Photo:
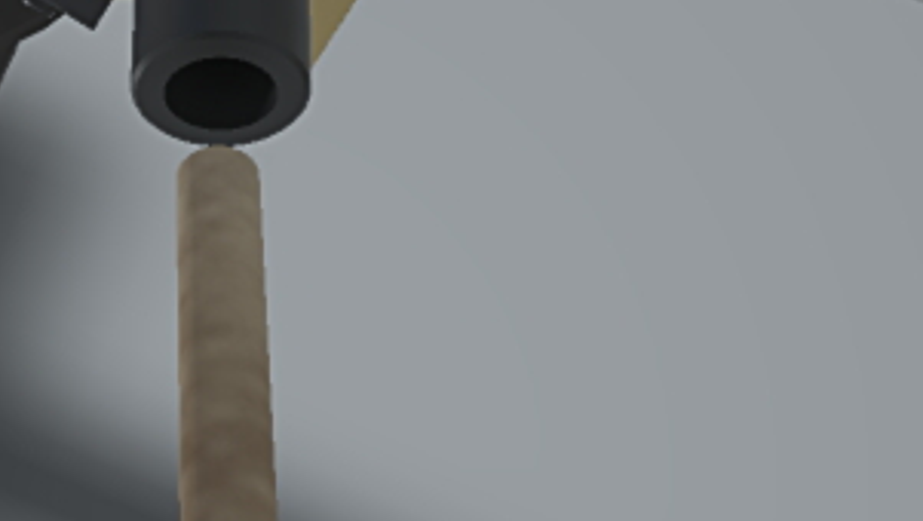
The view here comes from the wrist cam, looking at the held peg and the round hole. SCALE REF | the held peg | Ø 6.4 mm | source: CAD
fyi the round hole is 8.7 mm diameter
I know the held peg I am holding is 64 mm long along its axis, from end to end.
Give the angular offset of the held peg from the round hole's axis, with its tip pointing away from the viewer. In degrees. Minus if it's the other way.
10
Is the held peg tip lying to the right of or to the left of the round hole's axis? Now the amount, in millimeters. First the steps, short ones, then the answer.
Tip at [217, 177], round hole at [220, 94]
Gap along the axis ≈ 4.8 mm
Pushed straight in, it lands at [218, 127]
Its miss has a component of 2.0 px to the left
Scale that way ≈ 13.02 px/mm
Offset = 2.0 / 13.02 = 0.2 mm
=> left, 0.2 mm
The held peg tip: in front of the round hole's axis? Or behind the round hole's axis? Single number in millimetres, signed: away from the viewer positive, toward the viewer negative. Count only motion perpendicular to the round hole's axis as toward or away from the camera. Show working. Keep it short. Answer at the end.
Tip at [217, 177], round hole at [220, 94]
Gap along the axis ≈ 4.8 mm
Pushed straight in, it lands at [218, 127]
Its miss has a component of 32.5 px away from the viewer
Scale that way ≈ 8.21 px/mm
Offset = 32.5 / 8.21 = 4.0 mm
=> 4.0
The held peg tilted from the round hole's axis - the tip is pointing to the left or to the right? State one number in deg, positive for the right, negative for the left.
-2
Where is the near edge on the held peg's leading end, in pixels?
[217, 145]
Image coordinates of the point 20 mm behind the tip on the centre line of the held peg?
[224, 375]
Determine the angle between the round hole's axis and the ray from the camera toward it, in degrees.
51 deg
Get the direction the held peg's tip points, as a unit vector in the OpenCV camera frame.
[-0.01, -0.79, 0.61]
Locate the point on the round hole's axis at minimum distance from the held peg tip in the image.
[220, 145]
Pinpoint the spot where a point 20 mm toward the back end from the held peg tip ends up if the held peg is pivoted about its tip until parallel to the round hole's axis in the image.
[214, 405]
